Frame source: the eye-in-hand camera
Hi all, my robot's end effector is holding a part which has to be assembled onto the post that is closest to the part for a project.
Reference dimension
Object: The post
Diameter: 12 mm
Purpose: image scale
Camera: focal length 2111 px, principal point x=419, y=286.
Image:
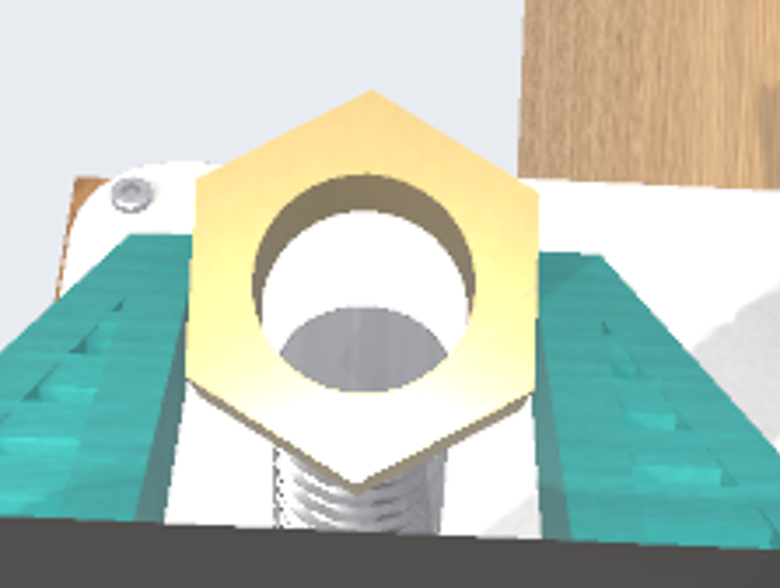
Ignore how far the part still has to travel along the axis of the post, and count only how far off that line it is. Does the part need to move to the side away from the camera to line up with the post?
Yes
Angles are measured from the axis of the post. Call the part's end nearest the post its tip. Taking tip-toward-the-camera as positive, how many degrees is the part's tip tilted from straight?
-30 degrees
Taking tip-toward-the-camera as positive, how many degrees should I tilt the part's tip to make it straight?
30 degrees
